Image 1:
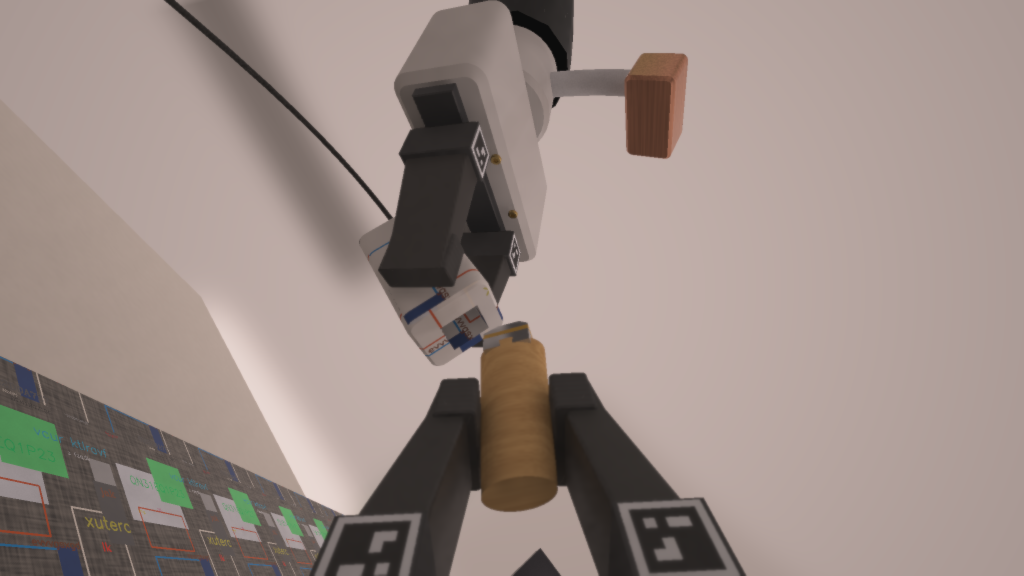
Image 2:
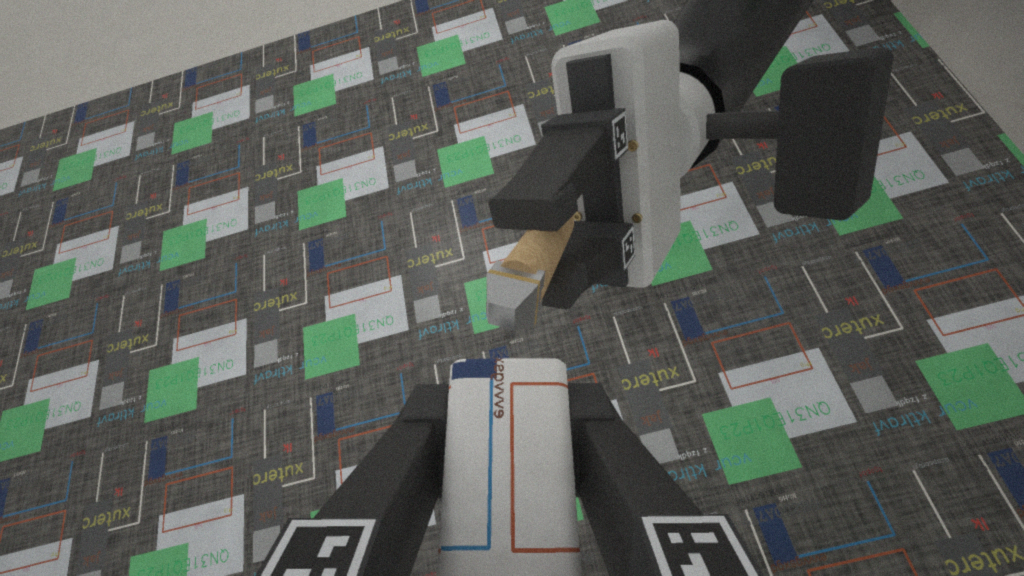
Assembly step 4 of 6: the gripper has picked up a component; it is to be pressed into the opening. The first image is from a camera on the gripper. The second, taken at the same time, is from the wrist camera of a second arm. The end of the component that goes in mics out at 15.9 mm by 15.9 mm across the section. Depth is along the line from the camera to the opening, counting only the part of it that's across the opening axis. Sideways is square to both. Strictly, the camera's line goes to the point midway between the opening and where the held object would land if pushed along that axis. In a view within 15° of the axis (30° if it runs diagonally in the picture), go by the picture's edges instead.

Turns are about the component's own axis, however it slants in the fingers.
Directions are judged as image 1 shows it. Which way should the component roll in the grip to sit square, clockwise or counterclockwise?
Clockwise
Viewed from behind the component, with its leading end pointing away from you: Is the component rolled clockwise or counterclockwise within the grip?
Counterclockwise
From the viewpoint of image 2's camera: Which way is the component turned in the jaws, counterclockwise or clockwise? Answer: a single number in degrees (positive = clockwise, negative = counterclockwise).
15
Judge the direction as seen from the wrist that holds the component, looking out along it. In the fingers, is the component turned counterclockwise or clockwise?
Counterclockwise
